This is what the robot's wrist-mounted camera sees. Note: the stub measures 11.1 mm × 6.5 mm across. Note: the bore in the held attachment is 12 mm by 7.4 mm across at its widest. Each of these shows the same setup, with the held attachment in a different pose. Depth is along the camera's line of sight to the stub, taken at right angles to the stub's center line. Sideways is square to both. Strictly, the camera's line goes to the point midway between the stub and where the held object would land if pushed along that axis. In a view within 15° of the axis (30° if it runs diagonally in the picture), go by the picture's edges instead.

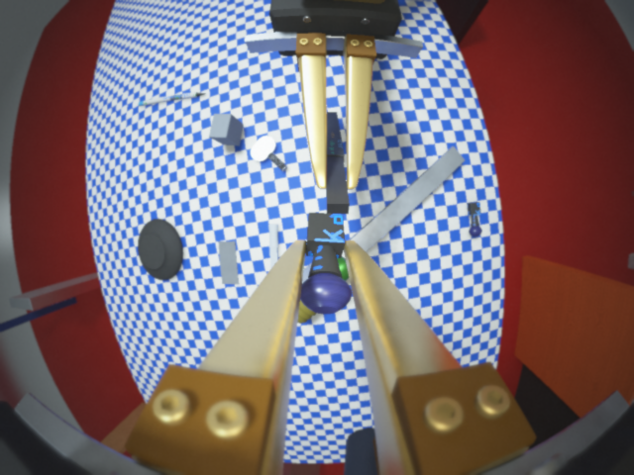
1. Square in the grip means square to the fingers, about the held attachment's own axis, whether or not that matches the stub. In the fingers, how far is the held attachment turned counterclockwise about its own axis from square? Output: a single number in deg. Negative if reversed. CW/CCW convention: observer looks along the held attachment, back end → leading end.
-5
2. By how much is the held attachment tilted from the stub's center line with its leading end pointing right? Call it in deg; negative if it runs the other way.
0
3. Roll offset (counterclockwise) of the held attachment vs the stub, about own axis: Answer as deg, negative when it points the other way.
-5
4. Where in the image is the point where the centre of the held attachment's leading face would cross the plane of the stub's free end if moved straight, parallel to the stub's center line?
(324, 209)

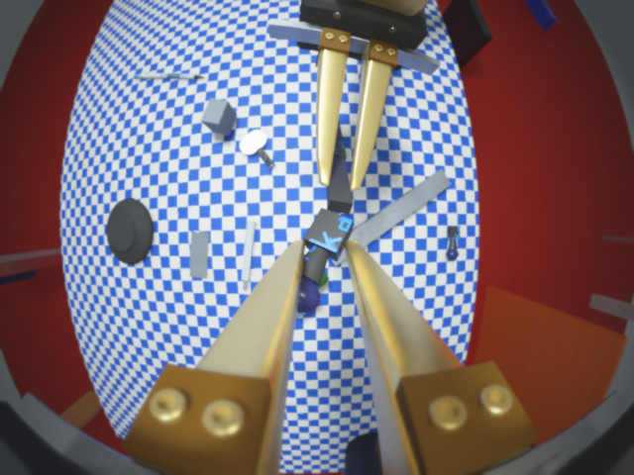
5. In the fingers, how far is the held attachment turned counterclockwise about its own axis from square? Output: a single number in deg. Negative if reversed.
5
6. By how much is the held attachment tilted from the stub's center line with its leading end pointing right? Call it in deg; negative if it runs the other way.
29
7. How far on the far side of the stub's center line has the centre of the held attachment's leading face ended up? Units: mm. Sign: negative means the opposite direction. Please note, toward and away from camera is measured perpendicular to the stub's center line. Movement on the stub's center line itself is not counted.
1
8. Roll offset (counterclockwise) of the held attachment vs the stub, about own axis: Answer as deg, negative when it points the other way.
11
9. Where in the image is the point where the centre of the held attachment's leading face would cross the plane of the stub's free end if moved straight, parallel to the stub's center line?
(336, 209)

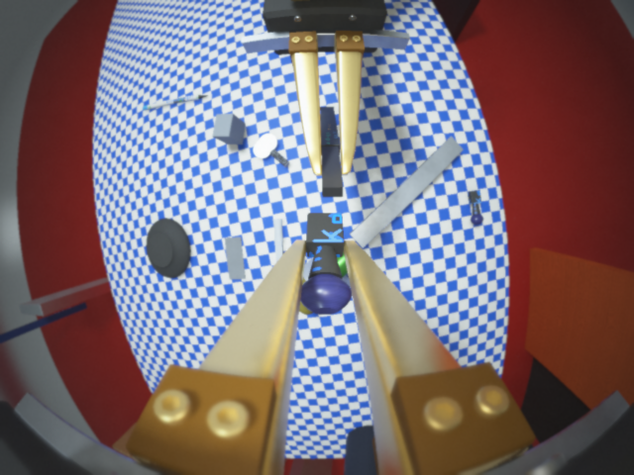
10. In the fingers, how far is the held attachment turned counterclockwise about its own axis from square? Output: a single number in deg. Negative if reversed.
1
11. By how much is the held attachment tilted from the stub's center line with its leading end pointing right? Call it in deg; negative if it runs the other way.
0
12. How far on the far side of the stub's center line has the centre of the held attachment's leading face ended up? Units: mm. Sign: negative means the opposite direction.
1
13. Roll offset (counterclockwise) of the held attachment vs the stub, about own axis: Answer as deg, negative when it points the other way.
-1
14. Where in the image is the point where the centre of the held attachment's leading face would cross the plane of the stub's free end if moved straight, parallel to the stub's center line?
(324, 194)

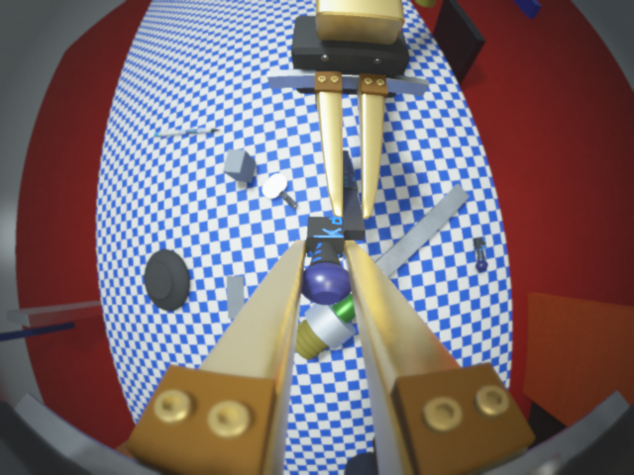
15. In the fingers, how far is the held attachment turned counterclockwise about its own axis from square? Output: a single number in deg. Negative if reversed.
0
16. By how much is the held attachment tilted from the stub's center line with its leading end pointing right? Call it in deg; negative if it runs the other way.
-1
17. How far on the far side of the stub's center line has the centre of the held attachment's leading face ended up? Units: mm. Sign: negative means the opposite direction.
-10
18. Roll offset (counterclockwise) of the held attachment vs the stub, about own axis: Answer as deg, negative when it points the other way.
0
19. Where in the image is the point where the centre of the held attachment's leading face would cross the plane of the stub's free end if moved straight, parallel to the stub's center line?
(324, 220)

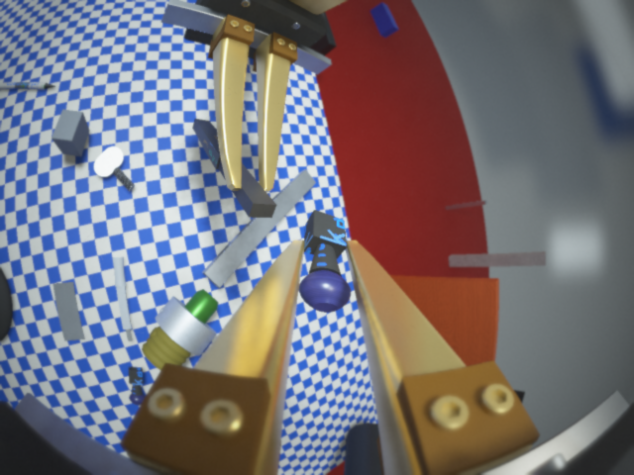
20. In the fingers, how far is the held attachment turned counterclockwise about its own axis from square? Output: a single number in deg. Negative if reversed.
-24
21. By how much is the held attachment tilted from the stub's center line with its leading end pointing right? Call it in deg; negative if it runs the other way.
30
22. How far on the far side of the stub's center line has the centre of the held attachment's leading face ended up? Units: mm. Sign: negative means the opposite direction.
27
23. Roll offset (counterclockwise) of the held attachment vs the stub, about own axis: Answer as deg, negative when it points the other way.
3
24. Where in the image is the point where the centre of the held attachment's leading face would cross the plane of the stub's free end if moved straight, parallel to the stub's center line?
(318, 216)

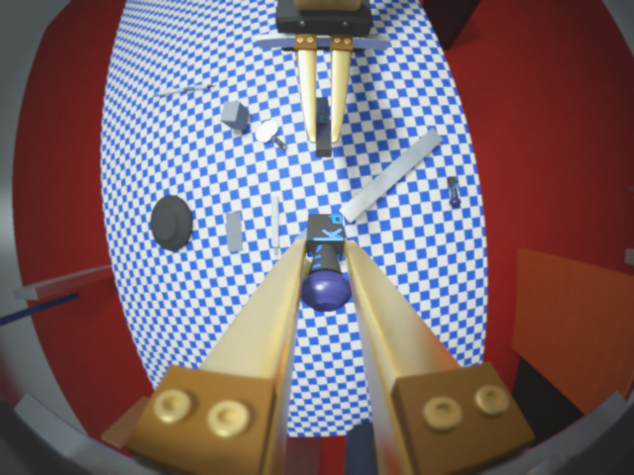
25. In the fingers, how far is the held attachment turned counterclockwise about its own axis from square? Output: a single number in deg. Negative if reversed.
0
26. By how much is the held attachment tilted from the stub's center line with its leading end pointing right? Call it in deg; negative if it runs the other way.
0
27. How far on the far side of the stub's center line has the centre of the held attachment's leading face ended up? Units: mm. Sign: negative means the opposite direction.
0
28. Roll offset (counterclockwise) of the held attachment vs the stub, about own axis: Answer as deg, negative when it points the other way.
0
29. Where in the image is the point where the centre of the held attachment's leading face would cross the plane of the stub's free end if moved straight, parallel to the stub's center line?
(323, 153)

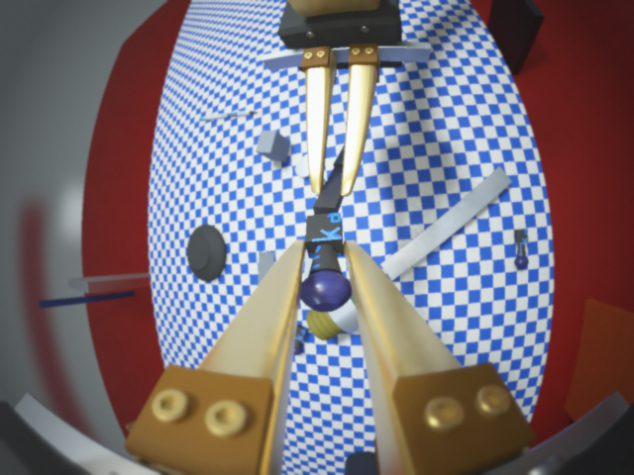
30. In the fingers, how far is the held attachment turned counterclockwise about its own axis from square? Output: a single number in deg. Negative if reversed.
8
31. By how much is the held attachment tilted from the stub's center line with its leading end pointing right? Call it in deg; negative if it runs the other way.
-16
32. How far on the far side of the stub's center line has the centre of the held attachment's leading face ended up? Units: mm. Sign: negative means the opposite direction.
0
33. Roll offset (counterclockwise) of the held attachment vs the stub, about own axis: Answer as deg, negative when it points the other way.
0
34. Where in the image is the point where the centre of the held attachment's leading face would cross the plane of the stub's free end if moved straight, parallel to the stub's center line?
(327, 215)

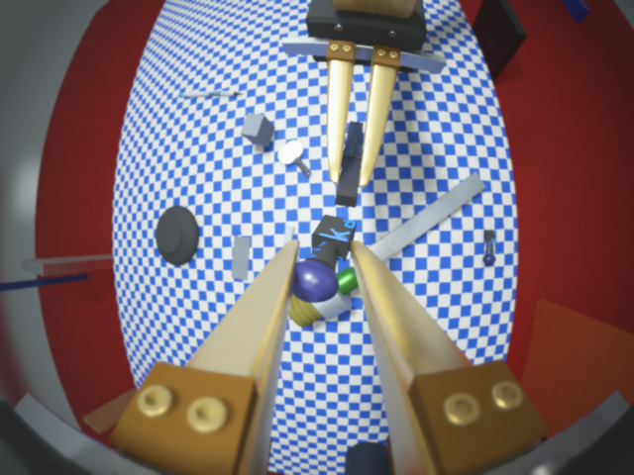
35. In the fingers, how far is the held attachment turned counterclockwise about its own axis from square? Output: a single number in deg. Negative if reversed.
-2
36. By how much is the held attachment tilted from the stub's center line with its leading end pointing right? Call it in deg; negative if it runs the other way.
10
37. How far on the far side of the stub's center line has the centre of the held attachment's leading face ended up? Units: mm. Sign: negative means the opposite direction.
5
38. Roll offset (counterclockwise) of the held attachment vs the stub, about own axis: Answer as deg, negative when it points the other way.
1
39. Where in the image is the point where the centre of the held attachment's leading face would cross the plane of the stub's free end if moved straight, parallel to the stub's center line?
(342, 208)
